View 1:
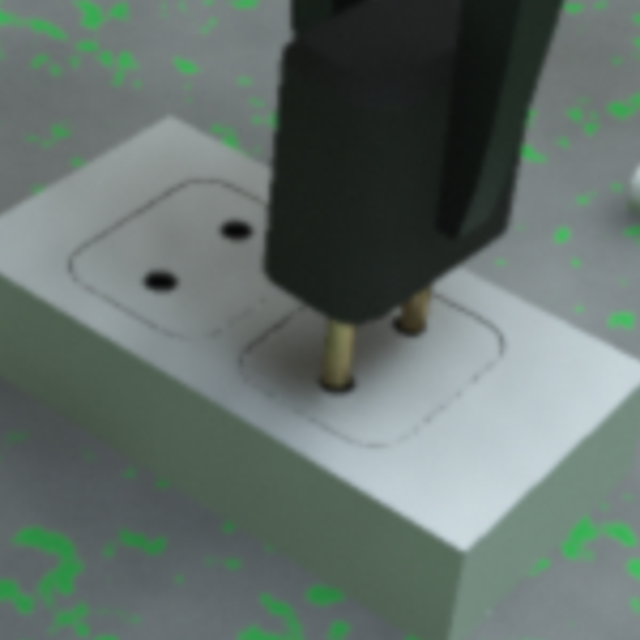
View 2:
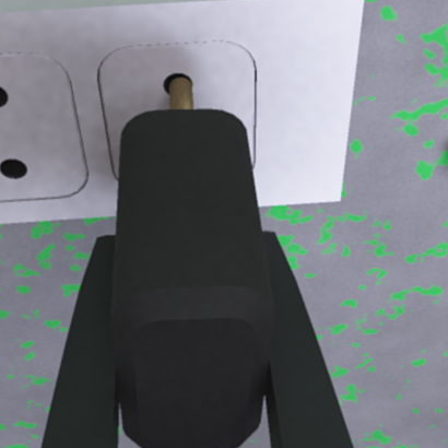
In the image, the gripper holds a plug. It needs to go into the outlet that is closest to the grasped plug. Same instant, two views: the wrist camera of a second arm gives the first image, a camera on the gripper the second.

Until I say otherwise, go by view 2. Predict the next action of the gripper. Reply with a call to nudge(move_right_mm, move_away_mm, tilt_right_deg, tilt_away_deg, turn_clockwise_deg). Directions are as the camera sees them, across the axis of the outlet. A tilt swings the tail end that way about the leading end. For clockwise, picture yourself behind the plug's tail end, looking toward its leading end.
nudge(0.0, 0.1, 0, 0, -3)
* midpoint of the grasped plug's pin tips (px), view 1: (374,352)
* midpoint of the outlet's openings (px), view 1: (373,353)
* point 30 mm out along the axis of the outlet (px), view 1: (395,196)
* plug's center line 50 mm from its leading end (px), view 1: (410,80)
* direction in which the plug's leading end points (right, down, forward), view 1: [-0.09, 0.80, 0.59]
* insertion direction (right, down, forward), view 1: [-0.09, 0.80, 0.59]
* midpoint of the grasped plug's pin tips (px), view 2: (180,123)
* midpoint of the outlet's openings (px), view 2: (180,123)
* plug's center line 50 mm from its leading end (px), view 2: (190,332)
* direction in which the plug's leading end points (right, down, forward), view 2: [-0.07, -0.65, 0.76]
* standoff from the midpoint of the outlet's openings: 0.2 mm
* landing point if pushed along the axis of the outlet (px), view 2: (180,122)
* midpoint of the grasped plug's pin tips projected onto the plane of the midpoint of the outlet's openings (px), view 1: (374,352)
